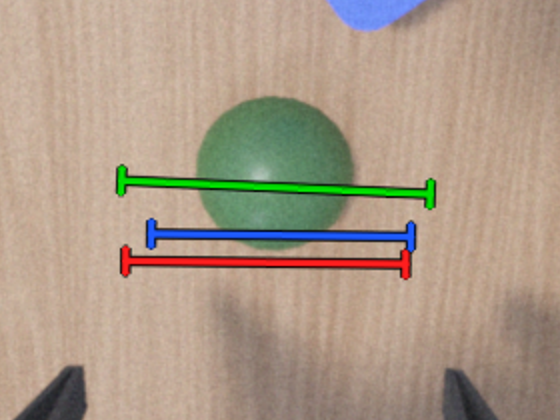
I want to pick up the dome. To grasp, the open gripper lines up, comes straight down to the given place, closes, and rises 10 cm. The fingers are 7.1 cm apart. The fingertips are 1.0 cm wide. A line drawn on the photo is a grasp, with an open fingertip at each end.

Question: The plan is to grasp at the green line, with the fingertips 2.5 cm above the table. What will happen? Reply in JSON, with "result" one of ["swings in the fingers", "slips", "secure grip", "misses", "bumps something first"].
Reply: {"result": "misses"}
